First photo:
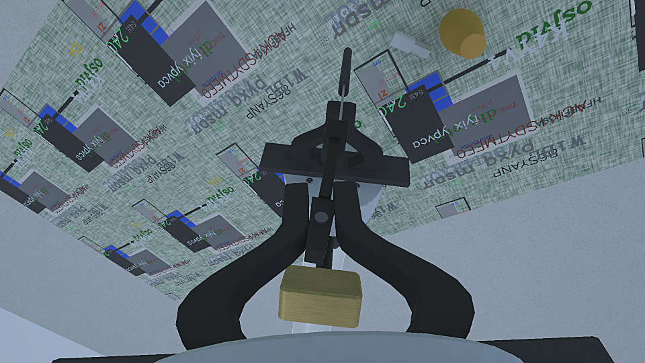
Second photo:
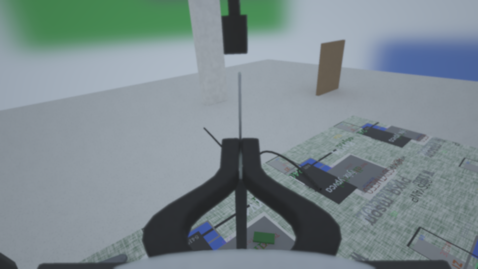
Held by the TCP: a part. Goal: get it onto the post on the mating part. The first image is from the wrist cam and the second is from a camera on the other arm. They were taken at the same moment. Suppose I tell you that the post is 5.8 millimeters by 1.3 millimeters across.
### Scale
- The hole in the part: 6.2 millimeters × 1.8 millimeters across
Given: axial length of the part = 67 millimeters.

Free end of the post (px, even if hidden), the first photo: (338, 132)
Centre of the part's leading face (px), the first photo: (336, 132)
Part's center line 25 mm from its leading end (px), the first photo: (330, 166)
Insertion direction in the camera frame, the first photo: [0.10, -0.63, 0.77]
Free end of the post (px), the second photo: (239, 73)
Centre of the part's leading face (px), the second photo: (236, 51)
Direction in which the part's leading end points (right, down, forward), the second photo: [0.04, 0.88, 0.48]
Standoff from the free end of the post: 8.1 mm
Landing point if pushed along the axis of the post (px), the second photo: (236, 71)
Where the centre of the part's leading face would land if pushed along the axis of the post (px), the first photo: (337, 124)
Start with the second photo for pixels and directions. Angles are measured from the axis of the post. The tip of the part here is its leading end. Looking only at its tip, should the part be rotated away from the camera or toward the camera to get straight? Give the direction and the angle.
Toward the camera, 3°
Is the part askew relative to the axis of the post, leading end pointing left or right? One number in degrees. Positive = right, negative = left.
2
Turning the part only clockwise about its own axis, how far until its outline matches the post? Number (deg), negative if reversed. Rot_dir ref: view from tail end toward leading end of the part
-3
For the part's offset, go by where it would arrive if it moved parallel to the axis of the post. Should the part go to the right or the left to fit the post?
It should go to the right.
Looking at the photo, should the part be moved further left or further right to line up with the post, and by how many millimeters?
Further right, 1.1 mm
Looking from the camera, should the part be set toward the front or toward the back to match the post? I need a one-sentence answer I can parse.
It should be set toward the front.
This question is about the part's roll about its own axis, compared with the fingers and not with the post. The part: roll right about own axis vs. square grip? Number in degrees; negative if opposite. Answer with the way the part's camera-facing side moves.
-8
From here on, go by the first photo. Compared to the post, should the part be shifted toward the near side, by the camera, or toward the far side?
Toward the far side, 4.1 mm.
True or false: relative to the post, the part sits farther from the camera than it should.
False
